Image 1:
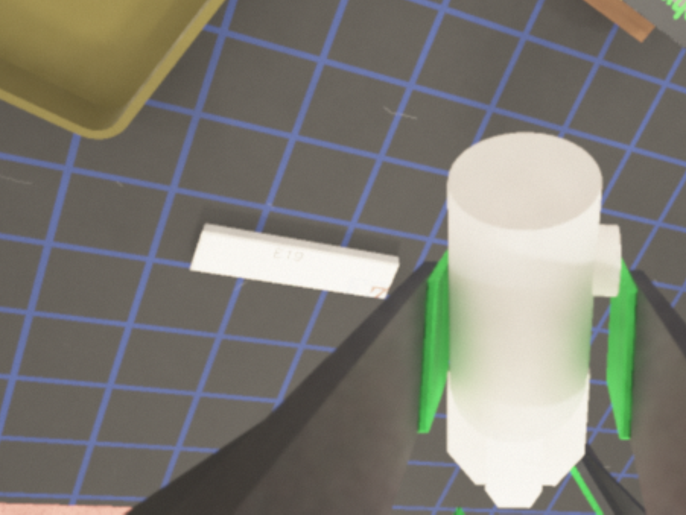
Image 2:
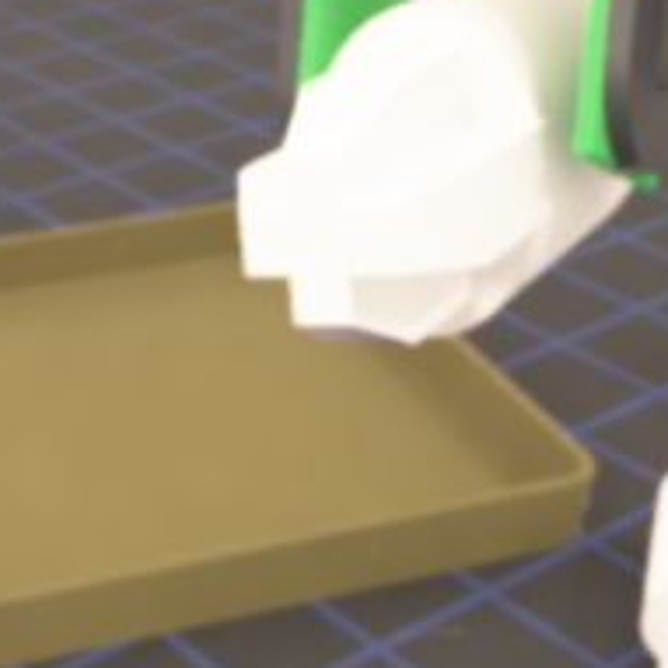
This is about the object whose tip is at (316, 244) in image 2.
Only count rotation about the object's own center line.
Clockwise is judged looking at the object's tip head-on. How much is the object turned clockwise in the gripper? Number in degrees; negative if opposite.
0
